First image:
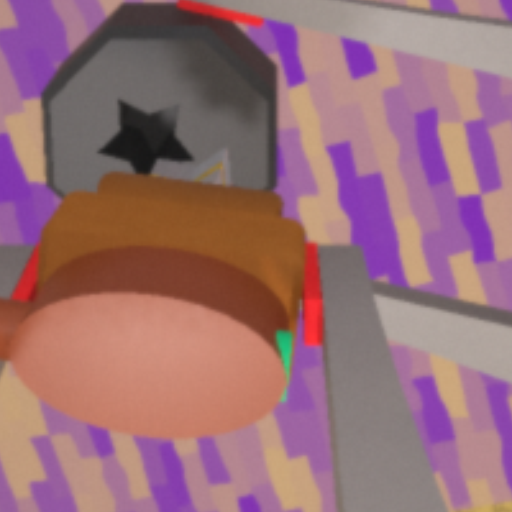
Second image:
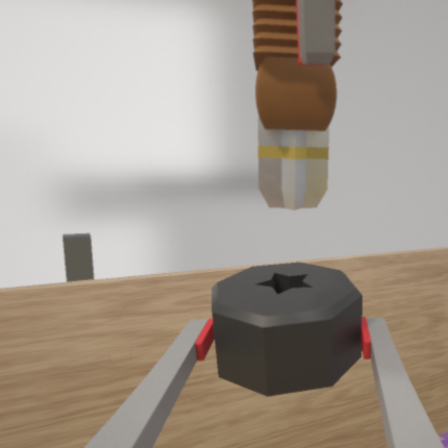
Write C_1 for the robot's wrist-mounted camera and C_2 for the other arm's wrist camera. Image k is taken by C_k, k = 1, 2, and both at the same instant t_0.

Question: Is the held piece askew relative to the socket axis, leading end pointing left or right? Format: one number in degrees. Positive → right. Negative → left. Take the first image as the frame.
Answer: 4
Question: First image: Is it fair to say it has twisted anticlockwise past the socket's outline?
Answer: Yes
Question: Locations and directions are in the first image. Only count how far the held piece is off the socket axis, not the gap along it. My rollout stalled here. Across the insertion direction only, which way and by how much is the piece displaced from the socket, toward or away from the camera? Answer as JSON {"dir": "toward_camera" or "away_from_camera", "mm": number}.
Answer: {"dir": "toward_camera", "mm": 4}
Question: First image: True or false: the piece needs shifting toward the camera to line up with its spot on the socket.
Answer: False
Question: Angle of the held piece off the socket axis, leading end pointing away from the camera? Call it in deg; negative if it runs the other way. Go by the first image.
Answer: 2
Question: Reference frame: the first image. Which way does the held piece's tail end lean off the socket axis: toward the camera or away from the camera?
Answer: Toward
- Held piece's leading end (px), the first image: (205, 188)
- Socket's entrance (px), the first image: (146, 141)
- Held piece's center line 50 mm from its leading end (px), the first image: (159, 328)
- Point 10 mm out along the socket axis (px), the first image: (140, 160)
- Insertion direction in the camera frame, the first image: [0.01, -0.28, 0.96]
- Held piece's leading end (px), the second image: (292, 206)
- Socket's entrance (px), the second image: (285, 282)
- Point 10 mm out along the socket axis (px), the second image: (284, 250)
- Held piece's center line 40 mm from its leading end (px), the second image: (294, 39)
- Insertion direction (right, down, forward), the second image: [0.01, 0.95, 0.31]
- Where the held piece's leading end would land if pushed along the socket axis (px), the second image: (295, 297)
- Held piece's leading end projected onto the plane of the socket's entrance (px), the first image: (213, 135)
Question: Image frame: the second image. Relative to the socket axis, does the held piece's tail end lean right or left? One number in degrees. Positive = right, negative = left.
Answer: 3
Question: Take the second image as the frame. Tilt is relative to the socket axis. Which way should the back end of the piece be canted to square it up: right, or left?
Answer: It should be canted left.
